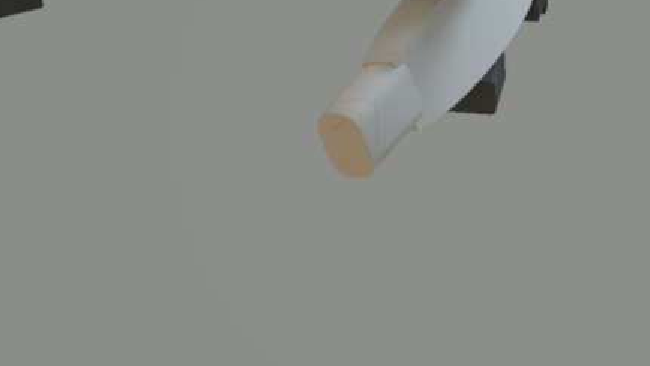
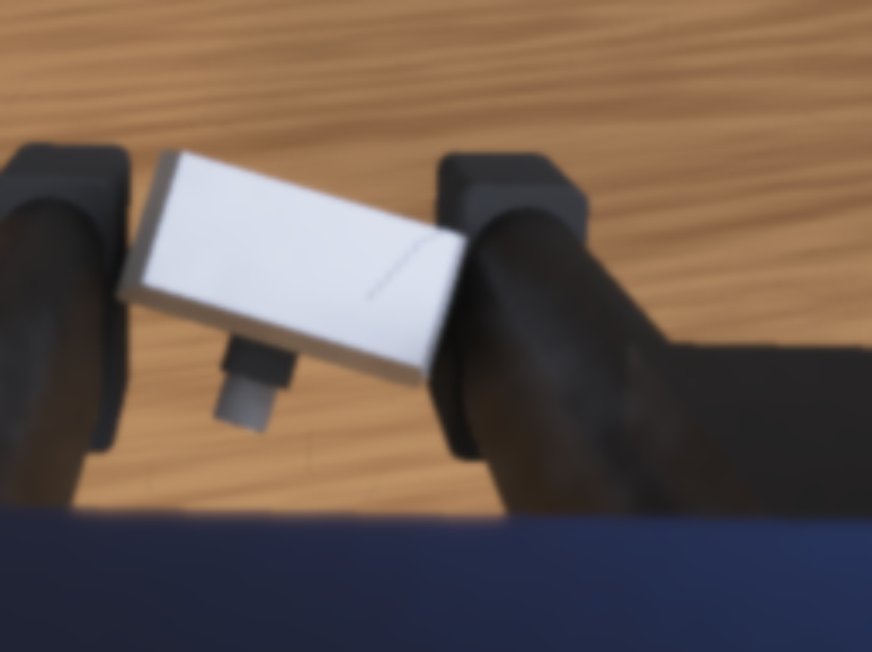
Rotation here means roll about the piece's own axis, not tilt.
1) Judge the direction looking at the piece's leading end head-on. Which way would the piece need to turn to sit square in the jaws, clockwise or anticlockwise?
Clockwise
